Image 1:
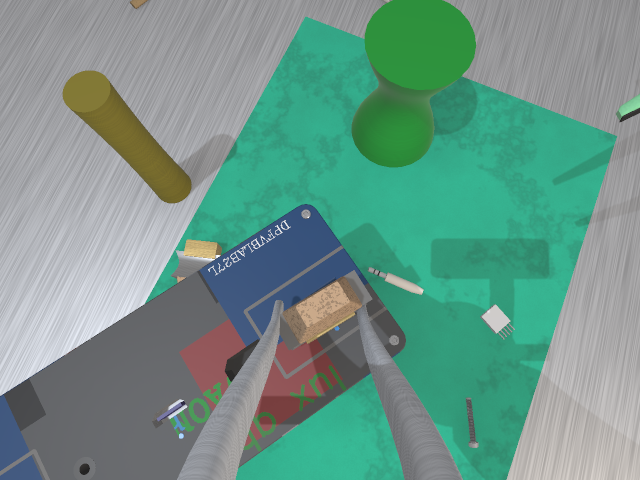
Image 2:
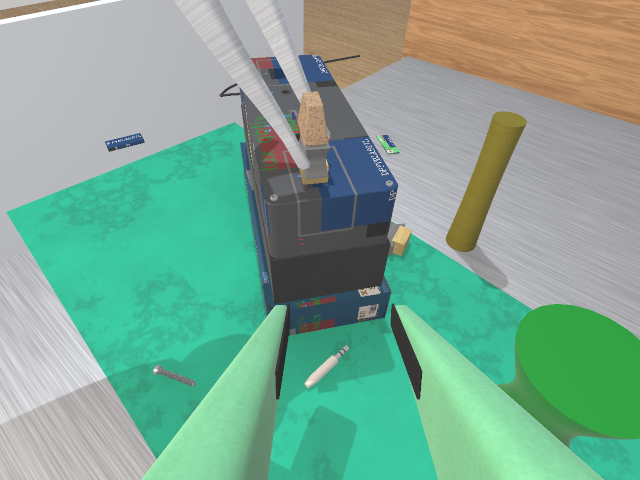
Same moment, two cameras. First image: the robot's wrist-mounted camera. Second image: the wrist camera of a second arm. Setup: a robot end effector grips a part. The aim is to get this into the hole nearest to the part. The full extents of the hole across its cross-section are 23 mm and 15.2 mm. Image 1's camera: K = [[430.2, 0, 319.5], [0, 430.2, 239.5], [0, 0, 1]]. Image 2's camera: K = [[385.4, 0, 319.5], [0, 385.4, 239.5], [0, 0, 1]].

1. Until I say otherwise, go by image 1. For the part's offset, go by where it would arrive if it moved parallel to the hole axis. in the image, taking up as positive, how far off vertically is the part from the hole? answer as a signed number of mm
-3 mm

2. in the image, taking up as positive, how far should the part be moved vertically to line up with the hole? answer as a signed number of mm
+3 mm

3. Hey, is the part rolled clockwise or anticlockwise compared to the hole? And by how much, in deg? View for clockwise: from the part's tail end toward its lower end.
Clockwise, 3 degrees

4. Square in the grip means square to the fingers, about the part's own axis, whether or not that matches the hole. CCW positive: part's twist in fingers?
+31°

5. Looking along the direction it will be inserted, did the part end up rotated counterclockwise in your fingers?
Yes

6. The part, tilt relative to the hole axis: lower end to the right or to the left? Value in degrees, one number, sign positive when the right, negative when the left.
0
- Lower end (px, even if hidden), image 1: (322, 315)
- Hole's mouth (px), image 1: (322, 307)
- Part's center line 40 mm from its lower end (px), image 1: (322, 305)
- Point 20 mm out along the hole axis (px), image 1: (322, 302)
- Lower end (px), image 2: (312, 172)
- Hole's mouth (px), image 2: (317, 174)
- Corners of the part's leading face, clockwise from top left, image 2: (298, 163), (320, 161), (326, 182), (303, 184)
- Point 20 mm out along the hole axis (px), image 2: (318, 145)
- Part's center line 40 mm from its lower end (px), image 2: (312, 109)
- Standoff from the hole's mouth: 0 mm
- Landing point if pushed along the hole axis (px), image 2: (312, 173)
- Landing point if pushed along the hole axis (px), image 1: (322, 315)

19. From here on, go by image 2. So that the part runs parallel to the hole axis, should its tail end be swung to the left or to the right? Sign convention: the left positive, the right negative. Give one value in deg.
0

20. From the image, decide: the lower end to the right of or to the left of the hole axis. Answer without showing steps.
Left
